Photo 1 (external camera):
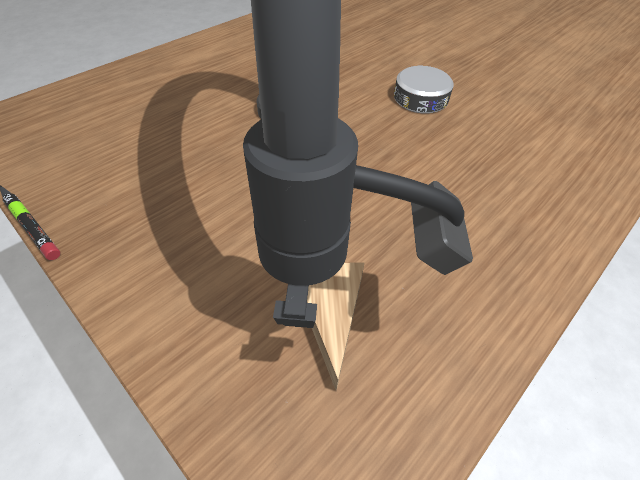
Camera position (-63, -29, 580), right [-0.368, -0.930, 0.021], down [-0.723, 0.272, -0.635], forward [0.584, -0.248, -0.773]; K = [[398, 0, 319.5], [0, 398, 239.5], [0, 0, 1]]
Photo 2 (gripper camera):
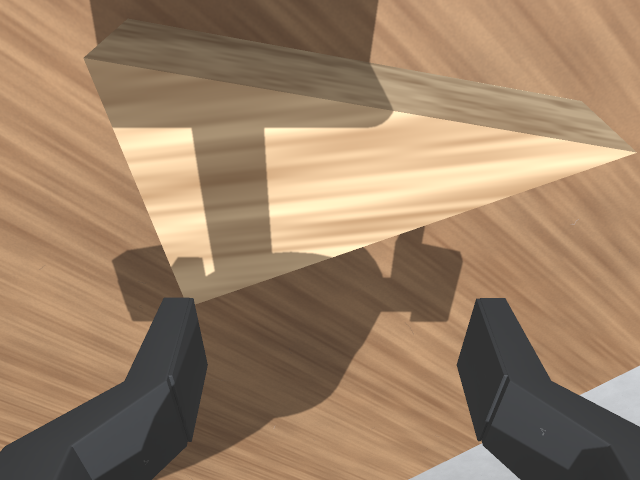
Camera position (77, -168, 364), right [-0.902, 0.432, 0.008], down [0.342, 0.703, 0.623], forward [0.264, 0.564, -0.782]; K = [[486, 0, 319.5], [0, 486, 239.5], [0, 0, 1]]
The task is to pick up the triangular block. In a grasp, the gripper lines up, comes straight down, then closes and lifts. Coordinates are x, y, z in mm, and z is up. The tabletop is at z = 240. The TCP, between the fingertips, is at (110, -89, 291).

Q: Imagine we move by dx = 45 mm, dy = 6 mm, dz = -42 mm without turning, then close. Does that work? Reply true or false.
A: false

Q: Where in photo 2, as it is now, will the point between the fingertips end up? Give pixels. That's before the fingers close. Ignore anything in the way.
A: (211, 285)

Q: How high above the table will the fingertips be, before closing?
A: 10 mm
